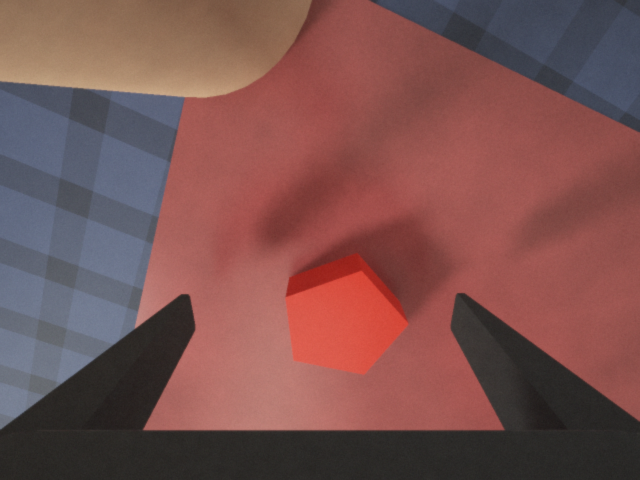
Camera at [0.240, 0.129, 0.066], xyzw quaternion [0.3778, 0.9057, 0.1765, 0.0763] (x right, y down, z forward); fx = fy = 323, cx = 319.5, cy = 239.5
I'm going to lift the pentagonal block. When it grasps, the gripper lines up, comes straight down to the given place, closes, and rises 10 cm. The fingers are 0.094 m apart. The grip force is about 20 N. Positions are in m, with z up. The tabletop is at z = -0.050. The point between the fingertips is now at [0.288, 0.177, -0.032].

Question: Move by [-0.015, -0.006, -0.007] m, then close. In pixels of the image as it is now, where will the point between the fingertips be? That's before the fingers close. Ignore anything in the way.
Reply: [339, 265]

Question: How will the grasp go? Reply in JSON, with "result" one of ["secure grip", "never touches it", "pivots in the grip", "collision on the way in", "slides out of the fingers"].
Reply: {"result": "slides out of the fingers"}

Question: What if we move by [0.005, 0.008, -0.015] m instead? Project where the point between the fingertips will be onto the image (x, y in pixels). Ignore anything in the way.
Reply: [327, 307]

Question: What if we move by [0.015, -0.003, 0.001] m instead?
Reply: [288, 330]
